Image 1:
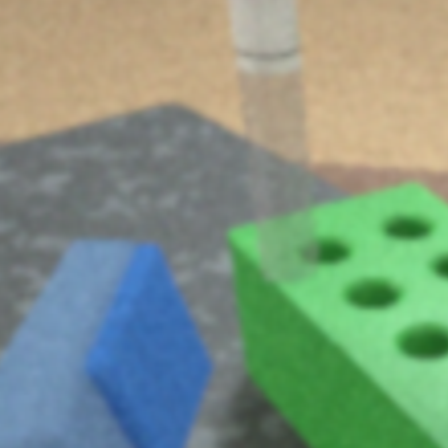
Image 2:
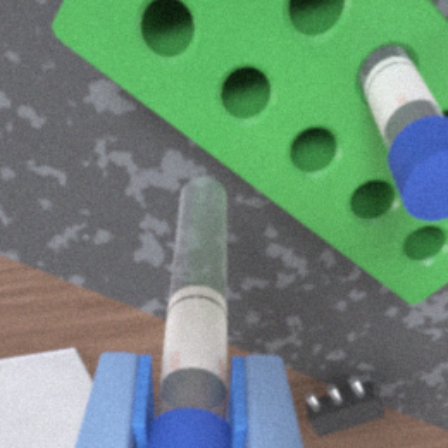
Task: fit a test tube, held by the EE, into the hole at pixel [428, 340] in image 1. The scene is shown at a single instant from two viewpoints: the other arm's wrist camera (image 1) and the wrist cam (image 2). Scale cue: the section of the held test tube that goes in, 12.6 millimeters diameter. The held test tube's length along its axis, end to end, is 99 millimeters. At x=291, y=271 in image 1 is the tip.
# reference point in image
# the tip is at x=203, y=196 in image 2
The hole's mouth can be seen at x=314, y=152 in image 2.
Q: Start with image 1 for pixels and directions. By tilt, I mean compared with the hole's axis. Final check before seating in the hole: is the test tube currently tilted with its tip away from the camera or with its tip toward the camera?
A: It is tilted with its tip 2° toward the camera.

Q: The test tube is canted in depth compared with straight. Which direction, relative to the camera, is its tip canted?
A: Toward the camera

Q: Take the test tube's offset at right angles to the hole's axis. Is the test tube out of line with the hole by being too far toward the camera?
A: No

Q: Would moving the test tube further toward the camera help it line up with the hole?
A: Yes
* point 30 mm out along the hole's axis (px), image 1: x=426, y=230
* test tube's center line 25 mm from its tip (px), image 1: x=280, y=171
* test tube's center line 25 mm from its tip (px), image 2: x=200, y=247
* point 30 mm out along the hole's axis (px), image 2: x=328, y=210
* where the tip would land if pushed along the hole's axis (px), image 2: x=203, y=168
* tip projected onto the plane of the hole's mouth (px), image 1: x=296, y=326
